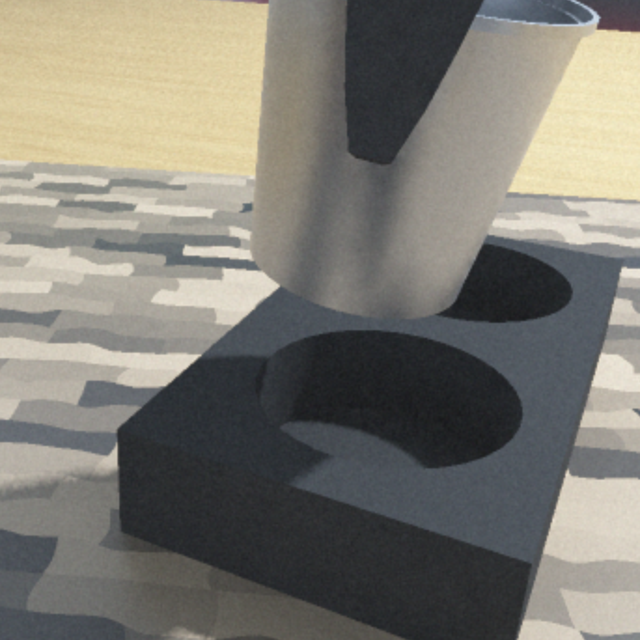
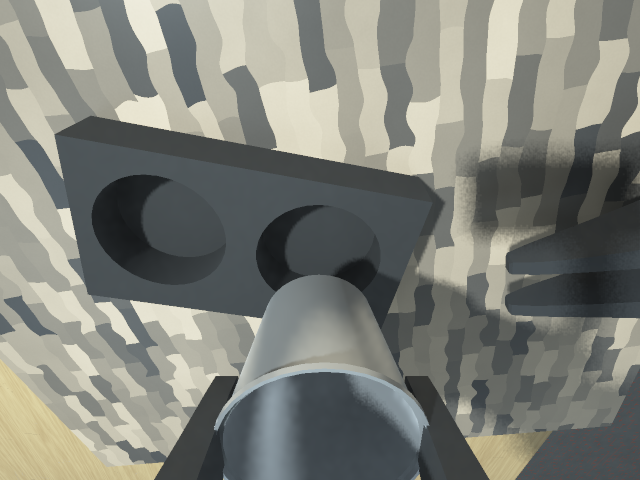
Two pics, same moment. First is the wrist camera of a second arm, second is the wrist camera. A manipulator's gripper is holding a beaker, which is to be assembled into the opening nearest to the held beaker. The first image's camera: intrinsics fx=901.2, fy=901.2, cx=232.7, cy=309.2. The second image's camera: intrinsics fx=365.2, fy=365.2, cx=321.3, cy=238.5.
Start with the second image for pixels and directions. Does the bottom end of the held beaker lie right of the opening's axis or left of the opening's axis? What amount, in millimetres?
right, 0.3 mm

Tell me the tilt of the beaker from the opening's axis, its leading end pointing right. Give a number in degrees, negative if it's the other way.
-1

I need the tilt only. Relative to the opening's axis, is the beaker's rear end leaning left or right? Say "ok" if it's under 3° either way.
ok

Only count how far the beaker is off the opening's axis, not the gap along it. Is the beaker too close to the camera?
No.

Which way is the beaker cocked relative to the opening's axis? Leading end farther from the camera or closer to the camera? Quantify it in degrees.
farther, 9°

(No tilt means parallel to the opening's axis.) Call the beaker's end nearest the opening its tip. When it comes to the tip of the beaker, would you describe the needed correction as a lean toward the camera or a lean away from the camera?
Toward

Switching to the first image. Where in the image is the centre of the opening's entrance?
(386, 390)

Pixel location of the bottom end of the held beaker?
(353, 263)

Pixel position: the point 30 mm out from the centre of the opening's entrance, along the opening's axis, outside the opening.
(401, 262)

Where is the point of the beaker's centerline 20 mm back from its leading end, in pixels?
(377, 172)

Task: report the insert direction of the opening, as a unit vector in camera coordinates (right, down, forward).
[-0.03, 0.90, 0.44]

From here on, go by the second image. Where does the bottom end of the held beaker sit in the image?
(318, 321)

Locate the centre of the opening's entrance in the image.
(318, 259)

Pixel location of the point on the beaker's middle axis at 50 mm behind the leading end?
(321, 431)

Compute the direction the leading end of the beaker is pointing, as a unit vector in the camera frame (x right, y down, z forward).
[-0.03, -0.42, 0.91]

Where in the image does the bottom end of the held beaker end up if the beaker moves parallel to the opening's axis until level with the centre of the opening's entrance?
(318, 276)

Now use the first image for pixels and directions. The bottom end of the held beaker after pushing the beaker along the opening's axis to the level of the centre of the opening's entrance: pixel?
(342, 383)
